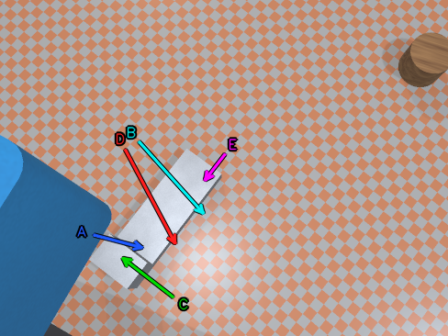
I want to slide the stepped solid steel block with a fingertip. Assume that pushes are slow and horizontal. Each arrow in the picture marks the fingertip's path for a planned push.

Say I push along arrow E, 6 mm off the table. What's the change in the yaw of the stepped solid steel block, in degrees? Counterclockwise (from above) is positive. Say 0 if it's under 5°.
0
